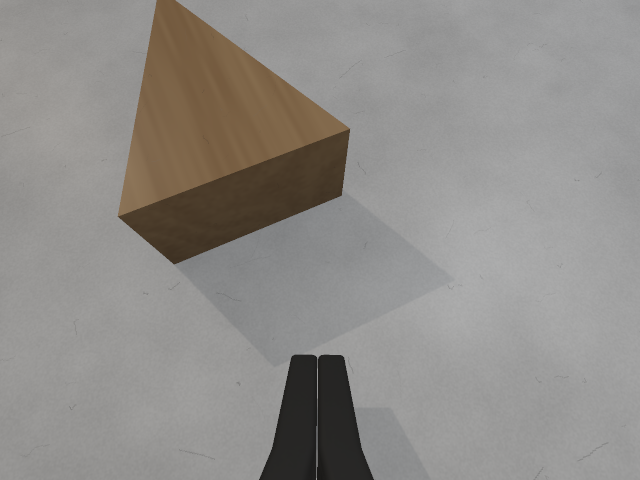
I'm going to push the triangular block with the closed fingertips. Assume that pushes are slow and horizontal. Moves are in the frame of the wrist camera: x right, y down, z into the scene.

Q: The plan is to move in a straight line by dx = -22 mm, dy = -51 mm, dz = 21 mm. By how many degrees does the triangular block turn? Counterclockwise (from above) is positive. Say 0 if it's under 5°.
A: 0

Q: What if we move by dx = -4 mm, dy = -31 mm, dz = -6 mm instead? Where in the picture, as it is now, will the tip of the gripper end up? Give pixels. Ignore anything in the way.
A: [299, 263]

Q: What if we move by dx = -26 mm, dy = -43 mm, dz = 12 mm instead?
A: [231, 217]
